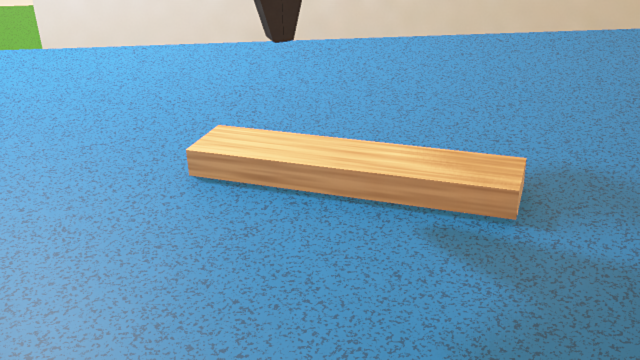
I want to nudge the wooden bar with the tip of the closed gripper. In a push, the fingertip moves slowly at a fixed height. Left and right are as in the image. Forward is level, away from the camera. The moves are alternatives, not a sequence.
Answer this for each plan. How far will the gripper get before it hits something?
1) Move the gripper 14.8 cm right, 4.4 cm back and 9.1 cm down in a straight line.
About 13.6 cm
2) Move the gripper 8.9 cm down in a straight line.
About 7.0 cm
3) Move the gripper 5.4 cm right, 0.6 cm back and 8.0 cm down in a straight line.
About 8.3 cm
